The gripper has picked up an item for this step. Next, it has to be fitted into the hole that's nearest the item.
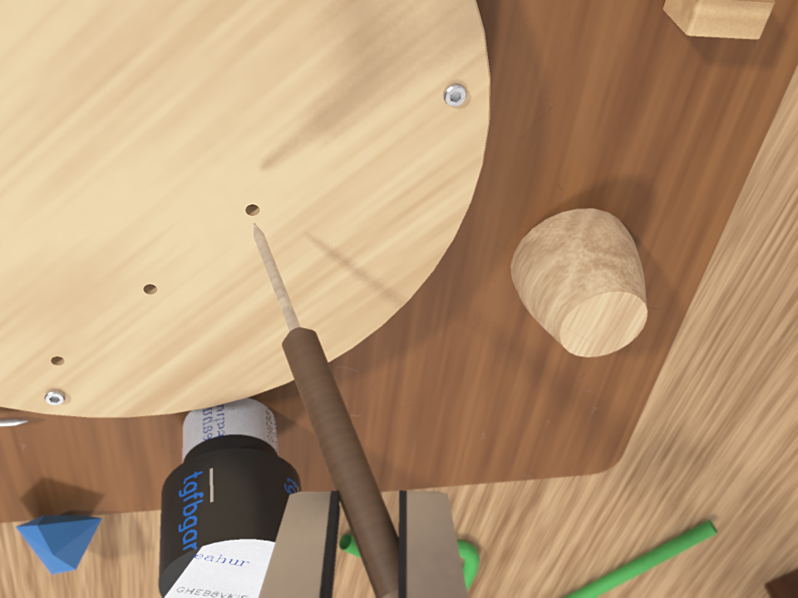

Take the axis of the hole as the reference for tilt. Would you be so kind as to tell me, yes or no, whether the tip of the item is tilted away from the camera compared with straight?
No
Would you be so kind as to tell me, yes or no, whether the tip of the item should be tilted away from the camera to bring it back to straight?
Yes
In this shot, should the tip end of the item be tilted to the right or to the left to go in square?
It should be tilted to the right.
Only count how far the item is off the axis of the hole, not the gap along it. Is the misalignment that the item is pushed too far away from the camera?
No
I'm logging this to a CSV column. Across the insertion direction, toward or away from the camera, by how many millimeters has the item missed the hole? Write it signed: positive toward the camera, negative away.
4.1
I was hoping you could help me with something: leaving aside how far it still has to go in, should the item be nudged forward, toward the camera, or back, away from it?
back
